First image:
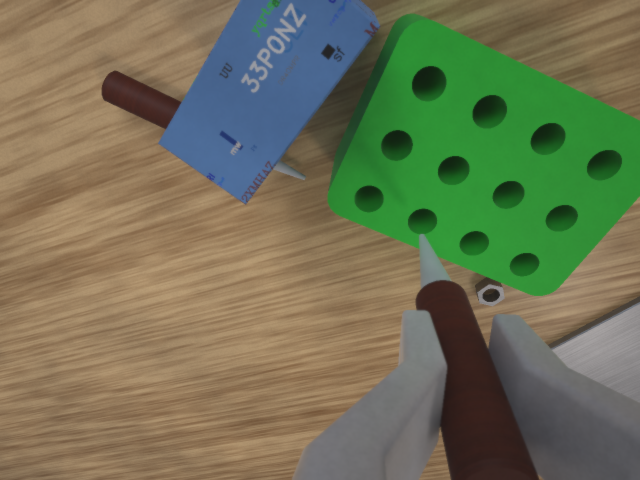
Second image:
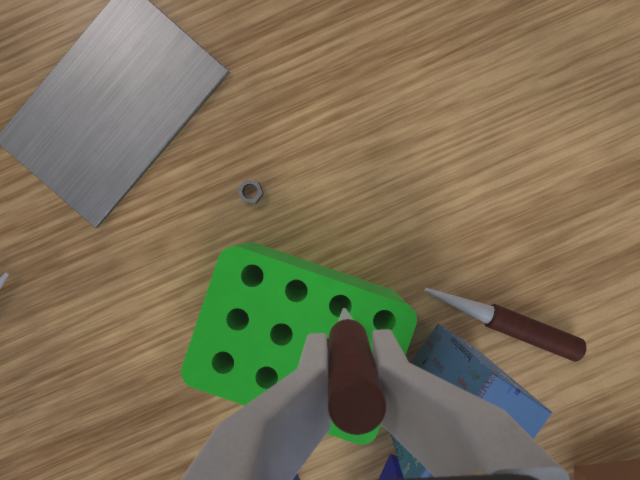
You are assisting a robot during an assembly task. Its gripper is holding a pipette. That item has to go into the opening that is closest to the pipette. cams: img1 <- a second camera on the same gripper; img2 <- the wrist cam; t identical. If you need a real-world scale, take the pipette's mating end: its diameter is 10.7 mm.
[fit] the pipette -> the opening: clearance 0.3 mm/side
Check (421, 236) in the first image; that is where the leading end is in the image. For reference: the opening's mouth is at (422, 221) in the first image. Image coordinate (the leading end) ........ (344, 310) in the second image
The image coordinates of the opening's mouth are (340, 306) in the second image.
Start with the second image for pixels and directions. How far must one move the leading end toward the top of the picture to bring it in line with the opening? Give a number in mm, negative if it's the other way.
-0.2

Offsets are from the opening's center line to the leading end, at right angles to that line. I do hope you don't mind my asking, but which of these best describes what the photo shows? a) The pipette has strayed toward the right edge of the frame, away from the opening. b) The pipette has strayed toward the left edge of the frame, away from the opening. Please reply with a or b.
a

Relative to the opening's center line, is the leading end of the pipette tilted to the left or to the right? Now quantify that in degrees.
0.6° right

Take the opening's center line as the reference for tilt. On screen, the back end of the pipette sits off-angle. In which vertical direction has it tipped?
Down
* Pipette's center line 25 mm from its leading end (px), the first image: (432, 272)
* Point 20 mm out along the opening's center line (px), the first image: (429, 248)
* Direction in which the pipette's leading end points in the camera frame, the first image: [0.08, -0.45, 0.89]
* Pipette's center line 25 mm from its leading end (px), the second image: (346, 325)
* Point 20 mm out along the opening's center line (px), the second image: (341, 314)
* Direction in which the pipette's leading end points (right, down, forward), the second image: [0.02, -0.09, 1.00]
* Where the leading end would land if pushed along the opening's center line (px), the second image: (343, 305)
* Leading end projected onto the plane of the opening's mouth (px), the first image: (418, 221)
